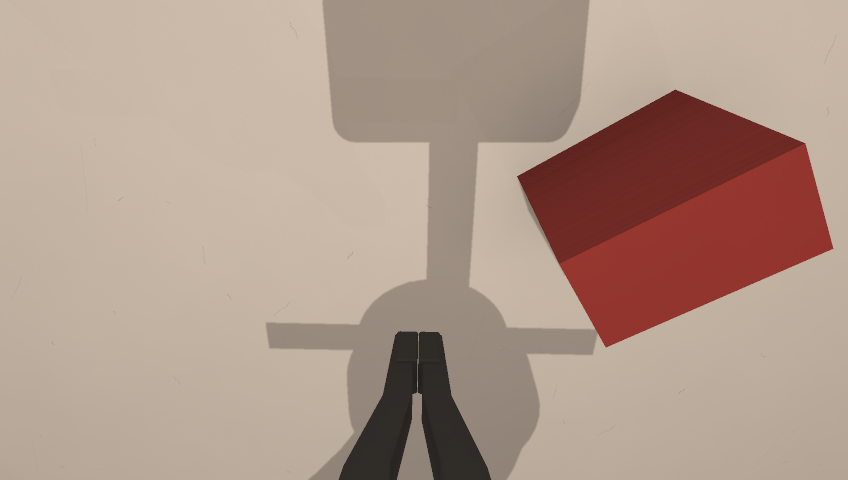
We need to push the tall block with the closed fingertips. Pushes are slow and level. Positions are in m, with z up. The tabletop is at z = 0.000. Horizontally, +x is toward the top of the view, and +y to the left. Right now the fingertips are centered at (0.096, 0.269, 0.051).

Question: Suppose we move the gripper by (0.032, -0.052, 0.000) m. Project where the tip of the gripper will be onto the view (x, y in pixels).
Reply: (587, 266)

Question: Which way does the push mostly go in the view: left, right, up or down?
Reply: right

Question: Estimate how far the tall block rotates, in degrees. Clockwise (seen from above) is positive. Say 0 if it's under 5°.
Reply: 0
